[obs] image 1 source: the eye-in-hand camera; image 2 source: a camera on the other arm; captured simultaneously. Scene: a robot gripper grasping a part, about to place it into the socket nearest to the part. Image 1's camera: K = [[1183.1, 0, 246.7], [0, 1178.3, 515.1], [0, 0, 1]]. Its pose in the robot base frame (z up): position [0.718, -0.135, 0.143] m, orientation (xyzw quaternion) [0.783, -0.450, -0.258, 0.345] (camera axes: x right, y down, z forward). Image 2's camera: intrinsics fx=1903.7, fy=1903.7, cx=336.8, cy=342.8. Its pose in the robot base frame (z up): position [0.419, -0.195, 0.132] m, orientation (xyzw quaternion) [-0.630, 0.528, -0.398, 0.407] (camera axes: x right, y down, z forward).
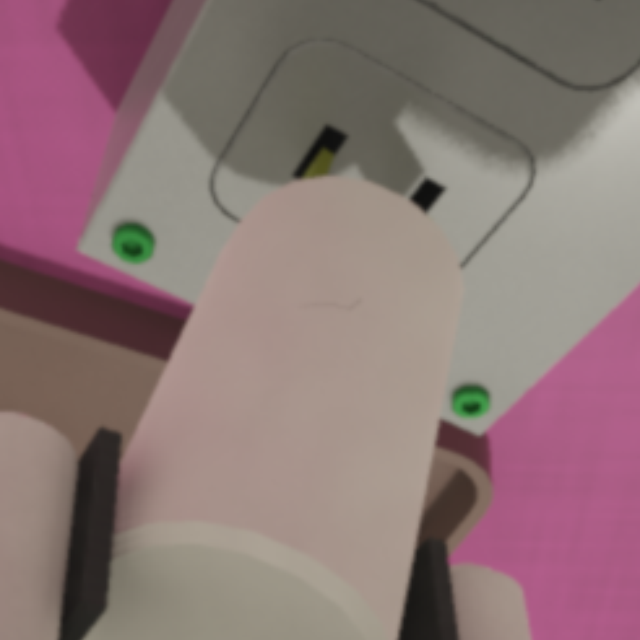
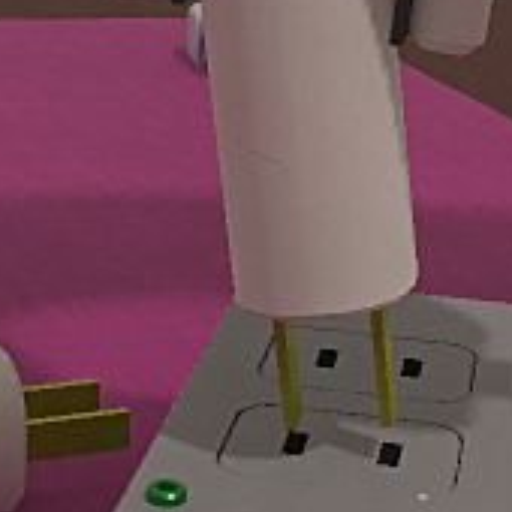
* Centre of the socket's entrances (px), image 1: (369, 181)
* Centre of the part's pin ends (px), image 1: (363, 203)
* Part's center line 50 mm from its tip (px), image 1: (260, 514)
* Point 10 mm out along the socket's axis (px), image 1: (366, 237)
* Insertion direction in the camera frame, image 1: [0.09, -0.77, 0.63]
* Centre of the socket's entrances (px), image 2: (342, 448)
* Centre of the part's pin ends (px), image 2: (341, 421)
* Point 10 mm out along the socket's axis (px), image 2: (348, 378)
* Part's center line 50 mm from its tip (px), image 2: (302, 44)
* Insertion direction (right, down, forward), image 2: [-0.07, 0.93, 0.35]
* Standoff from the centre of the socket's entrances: 4.0 mm
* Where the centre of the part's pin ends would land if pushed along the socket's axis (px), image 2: (339, 449)
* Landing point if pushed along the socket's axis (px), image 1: (364, 182)
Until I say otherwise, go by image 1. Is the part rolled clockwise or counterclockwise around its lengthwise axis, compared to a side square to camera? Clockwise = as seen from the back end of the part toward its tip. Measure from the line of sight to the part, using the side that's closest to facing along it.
Clockwise
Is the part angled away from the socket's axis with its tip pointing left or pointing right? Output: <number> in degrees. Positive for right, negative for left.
+8
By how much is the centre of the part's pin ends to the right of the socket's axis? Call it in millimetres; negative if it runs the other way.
-0.5
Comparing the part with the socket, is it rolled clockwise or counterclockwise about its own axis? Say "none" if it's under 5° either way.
none
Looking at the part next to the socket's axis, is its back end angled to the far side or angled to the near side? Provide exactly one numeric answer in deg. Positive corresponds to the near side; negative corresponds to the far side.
+7
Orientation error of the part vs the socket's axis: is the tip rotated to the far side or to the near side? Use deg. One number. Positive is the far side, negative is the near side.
+7
